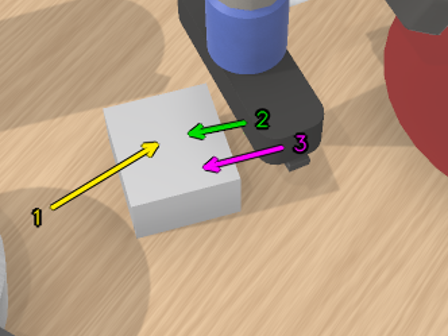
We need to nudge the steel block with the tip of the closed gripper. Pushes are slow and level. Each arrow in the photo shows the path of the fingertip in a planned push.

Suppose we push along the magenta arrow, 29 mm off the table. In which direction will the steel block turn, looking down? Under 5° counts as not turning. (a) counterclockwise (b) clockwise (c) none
b
